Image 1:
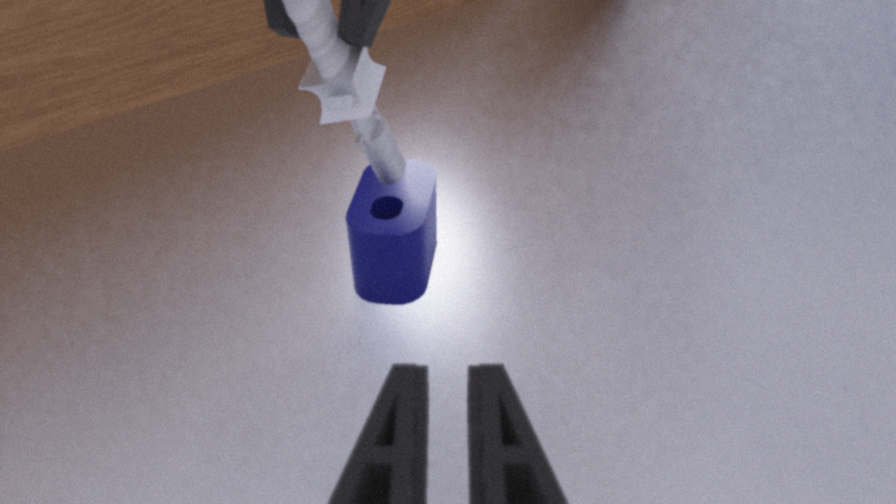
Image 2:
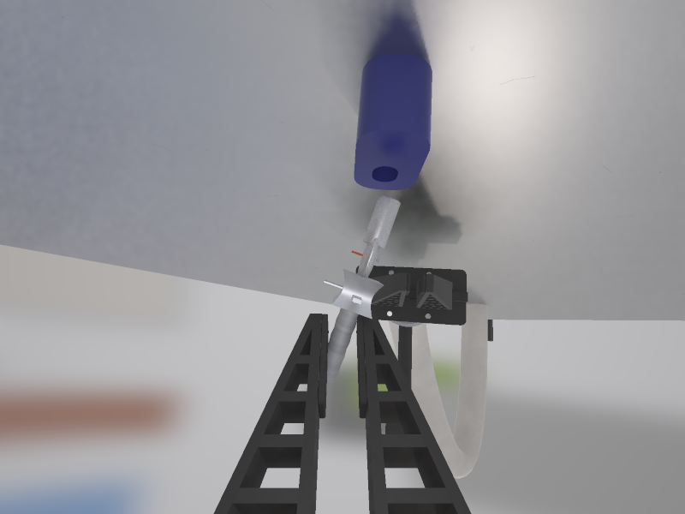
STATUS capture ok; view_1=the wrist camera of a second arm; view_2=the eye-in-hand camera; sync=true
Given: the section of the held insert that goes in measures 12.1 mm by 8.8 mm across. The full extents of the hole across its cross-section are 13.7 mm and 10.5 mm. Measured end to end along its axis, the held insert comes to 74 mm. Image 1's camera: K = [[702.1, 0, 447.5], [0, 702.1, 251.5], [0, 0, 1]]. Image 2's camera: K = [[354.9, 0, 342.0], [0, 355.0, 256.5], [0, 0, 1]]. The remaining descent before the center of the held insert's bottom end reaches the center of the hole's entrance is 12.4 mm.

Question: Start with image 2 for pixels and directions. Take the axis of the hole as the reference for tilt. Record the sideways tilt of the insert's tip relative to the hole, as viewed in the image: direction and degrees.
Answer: Right, 16°

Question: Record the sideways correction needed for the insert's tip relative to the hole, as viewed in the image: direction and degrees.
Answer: Left, 16°

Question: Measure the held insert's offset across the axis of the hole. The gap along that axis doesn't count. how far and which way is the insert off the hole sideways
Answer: 2.4 mm right

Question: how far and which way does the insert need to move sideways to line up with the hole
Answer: 2.4 mm left

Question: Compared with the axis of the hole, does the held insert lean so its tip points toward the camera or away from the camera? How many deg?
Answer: toward, 12°

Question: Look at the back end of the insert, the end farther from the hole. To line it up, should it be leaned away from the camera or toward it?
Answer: Toward it

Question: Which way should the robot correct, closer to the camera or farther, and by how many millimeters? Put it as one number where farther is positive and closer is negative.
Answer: +2.5 mm

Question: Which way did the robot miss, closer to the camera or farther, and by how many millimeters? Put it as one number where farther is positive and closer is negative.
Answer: -2.5 mm

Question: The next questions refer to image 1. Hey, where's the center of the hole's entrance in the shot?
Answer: [386, 207]

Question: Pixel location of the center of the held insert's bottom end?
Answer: [392, 171]

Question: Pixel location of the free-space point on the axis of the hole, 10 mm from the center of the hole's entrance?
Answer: [385, 182]

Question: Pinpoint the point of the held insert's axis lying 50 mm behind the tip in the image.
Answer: [327, 43]

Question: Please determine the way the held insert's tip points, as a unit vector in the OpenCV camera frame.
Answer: [0.29, 0.61, 0.74]

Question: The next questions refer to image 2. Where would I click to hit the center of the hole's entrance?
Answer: [384, 174]

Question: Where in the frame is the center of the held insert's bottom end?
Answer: [389, 200]

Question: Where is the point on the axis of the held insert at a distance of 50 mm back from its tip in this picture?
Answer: [347, 318]

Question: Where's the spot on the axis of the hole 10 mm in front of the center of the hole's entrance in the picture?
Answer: [383, 196]

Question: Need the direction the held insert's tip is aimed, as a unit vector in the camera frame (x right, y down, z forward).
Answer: [0.34, -0.94, 0.00]

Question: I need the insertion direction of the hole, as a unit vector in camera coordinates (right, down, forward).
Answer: [0.08, -0.97, 0.24]

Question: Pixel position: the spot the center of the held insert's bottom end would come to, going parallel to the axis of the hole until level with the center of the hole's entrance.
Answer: [391, 171]

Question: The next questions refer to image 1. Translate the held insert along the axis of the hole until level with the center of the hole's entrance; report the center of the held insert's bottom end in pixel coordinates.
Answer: [394, 203]

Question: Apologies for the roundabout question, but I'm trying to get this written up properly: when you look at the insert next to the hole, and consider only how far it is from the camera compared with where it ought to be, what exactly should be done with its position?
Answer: Move it closer to the camera
